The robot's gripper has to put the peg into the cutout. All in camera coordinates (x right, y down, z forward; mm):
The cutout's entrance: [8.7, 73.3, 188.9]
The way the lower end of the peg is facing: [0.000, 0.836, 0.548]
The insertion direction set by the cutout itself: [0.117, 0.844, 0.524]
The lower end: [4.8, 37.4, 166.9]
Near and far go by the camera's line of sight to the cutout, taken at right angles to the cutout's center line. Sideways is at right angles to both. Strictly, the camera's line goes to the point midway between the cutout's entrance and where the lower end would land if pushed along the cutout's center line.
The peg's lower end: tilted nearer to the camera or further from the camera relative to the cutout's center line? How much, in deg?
further, 2 degrees
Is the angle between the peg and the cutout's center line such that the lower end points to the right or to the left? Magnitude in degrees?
left, 7 degrees
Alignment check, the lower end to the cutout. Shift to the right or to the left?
left
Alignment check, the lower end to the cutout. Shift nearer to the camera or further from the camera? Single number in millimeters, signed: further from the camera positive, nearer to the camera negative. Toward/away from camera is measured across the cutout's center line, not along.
-0.2
